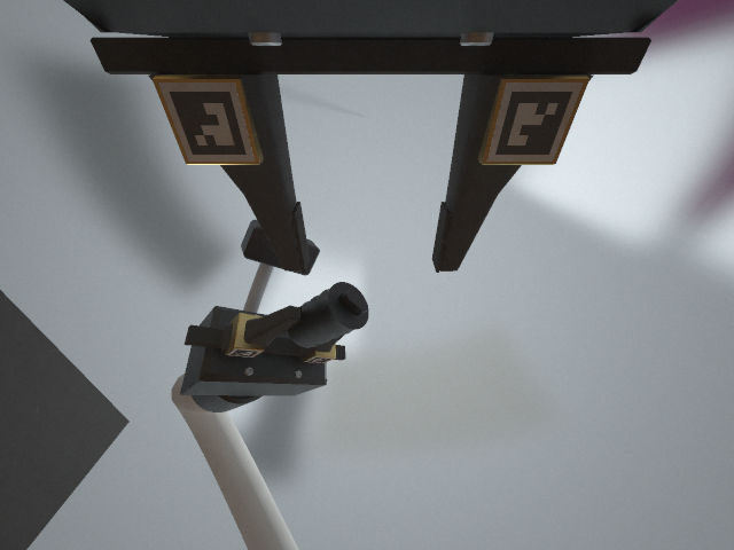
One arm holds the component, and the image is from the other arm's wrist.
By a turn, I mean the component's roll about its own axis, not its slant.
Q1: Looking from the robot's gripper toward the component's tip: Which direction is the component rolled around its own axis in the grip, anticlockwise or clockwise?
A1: Anticlockwise
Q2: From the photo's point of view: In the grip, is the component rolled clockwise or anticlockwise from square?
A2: Clockwise
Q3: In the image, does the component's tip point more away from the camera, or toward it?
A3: Toward
